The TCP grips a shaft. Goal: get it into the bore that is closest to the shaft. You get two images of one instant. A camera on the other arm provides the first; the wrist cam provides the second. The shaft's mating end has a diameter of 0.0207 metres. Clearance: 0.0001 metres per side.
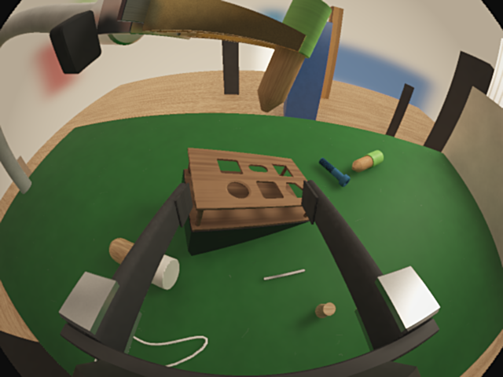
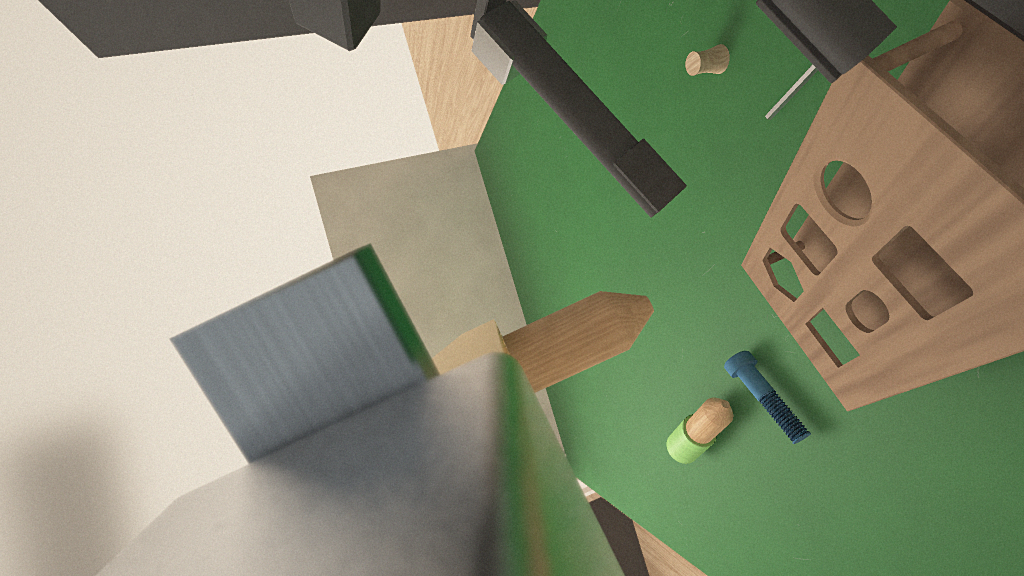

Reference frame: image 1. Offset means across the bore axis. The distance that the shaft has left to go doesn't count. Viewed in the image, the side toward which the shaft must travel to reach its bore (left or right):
Right

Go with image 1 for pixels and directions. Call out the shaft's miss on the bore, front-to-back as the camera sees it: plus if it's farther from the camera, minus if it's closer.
+6 mm

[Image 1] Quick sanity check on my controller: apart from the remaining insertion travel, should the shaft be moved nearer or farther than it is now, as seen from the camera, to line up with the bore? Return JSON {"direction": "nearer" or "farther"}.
{"direction": "nearer"}

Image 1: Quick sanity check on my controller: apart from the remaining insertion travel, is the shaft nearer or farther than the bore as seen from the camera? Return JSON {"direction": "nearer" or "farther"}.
{"direction": "farther"}
